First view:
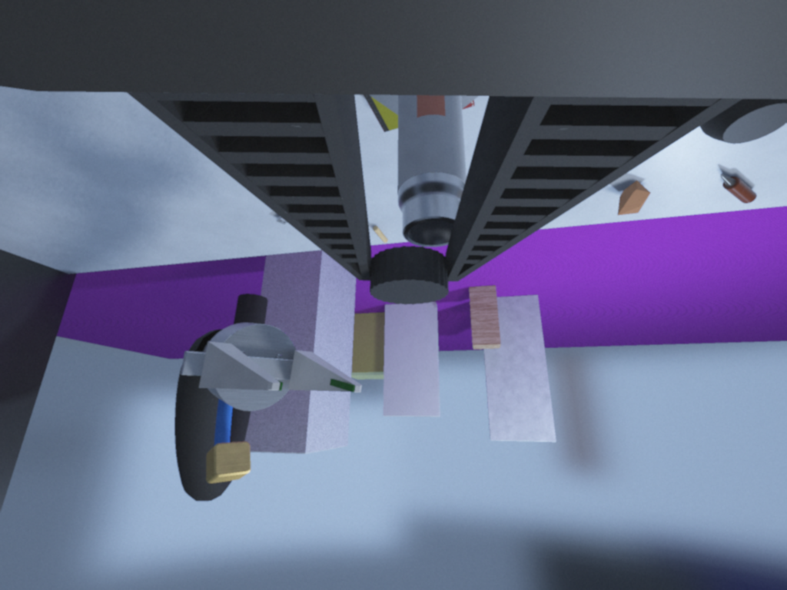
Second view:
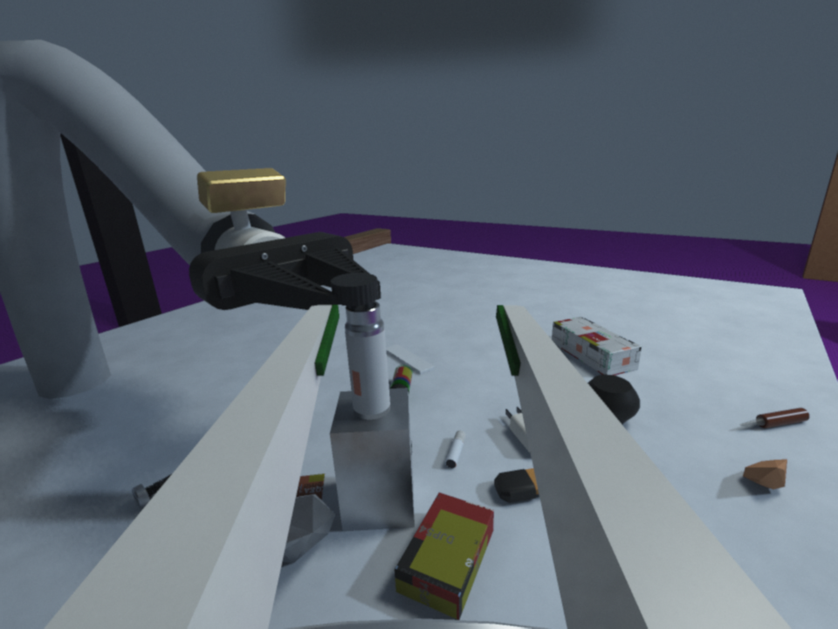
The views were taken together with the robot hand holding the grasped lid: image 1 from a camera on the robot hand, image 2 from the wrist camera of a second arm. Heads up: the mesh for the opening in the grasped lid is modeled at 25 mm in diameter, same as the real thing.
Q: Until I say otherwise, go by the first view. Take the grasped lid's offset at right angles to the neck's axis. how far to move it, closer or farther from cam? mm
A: closer, 5.6 mm
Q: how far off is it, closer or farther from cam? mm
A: farther, 5.6 mm
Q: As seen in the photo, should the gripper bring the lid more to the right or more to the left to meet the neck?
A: It should bring it more to the right.
